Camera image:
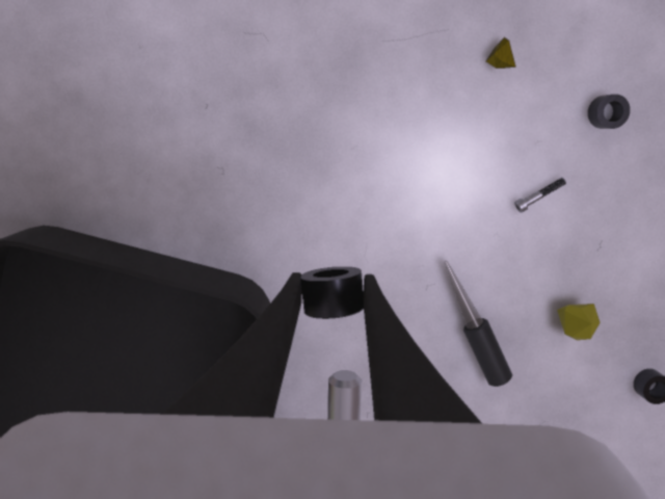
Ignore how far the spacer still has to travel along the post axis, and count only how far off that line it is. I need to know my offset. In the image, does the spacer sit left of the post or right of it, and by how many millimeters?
Left of it, 4 mm

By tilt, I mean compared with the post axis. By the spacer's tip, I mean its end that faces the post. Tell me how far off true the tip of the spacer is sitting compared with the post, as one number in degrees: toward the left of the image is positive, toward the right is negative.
-7°

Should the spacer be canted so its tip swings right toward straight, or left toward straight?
Left

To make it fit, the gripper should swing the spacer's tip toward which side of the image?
Left

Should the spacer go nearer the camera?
Yes

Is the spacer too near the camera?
No

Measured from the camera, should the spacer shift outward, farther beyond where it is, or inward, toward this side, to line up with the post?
Inward

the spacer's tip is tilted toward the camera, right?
yes

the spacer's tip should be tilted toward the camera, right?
no
